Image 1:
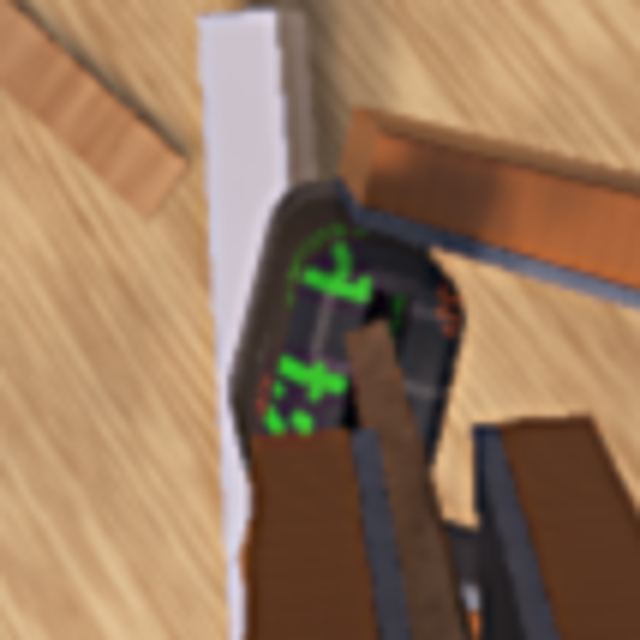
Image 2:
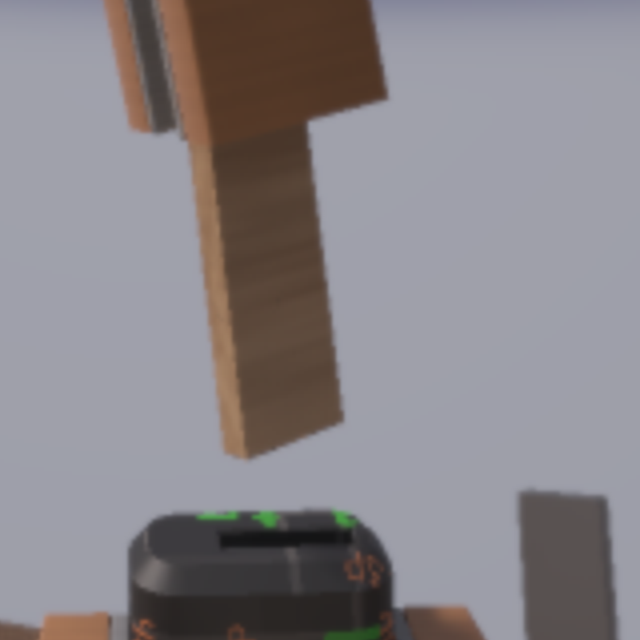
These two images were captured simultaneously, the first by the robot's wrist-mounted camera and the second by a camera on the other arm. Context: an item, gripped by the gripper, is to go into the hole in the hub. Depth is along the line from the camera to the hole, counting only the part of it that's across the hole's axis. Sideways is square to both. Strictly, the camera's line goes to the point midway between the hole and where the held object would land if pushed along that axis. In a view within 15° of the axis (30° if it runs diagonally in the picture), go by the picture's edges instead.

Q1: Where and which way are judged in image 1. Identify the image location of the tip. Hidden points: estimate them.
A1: (388, 405)
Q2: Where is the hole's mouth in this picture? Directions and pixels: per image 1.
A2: (374, 375)
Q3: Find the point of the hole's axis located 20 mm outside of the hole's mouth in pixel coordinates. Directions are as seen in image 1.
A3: (403, 431)
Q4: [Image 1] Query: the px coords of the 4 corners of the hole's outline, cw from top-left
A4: (372, 289), (414, 300), (376, 464), (334, 452)
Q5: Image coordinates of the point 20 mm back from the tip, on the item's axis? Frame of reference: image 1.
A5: (408, 490)
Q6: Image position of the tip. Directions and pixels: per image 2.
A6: (285, 438)
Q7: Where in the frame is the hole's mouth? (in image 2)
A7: (287, 536)
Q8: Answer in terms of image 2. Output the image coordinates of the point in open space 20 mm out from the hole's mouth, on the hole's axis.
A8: (284, 361)
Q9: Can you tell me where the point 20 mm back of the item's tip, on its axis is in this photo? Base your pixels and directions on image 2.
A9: (264, 265)
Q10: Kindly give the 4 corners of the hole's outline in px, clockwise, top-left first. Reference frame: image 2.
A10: (218, 529), (350, 526), (357, 543), (222, 547)
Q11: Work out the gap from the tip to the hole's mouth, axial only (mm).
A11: 11.2
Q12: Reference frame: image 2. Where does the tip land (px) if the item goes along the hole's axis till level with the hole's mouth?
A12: (286, 536)
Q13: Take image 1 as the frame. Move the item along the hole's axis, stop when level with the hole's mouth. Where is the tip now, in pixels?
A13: (373, 376)
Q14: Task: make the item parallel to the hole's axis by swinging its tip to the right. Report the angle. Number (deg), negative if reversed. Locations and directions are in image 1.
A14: -5.3
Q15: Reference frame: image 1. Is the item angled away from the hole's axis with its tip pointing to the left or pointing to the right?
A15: right
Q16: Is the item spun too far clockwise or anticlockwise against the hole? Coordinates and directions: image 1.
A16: anticlockwise
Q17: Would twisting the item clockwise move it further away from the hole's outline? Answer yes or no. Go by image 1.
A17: No
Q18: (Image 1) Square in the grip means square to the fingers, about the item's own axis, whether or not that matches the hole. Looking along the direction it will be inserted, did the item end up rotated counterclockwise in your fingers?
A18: Yes
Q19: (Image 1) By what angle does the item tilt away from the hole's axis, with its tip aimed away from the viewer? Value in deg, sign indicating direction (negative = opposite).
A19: -2.9
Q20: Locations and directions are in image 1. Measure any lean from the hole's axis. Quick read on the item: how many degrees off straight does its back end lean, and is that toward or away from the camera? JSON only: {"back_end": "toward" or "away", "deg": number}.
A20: {"back_end": "away", "deg": 2.9}
